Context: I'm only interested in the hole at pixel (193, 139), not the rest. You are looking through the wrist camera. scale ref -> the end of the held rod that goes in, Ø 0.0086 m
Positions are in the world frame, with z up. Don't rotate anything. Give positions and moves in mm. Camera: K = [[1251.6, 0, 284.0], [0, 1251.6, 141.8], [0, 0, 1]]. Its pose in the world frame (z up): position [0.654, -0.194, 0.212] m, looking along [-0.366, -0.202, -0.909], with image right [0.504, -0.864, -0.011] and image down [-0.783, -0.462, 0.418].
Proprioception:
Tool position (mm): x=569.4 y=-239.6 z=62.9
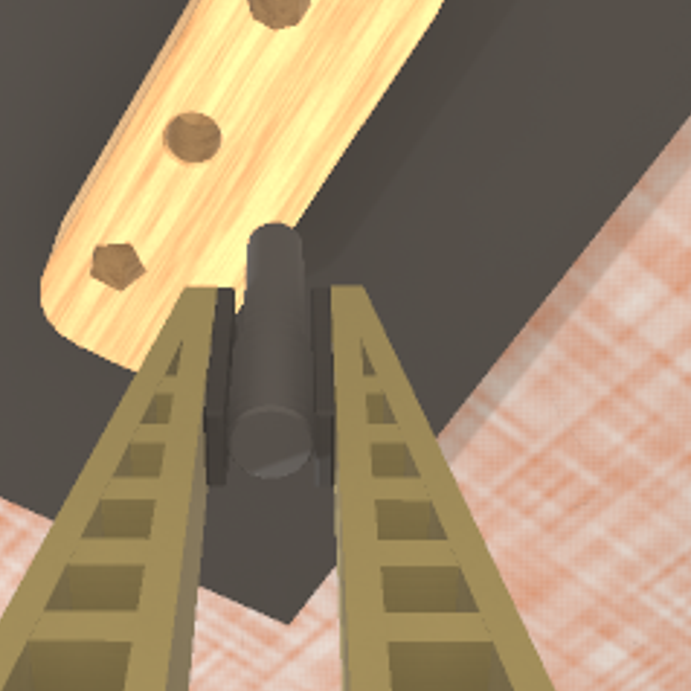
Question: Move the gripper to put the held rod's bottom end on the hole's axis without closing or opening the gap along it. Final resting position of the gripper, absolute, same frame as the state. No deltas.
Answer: x=566.9 y=-224.2 z=62.9

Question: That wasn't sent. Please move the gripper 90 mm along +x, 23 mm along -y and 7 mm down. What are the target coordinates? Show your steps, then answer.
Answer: Now at x=569.4 y=-239.6 z=62.9
Move by x=90.0 y=-23.0 z=-7.0
x: 569.4 + 90.0 = 659.4
y: -239.6 - 23.0 = -262.6
z: 62.9 - 7.0 = 55.9
Final answer: x=659.4 y=-262.6 z=55.9
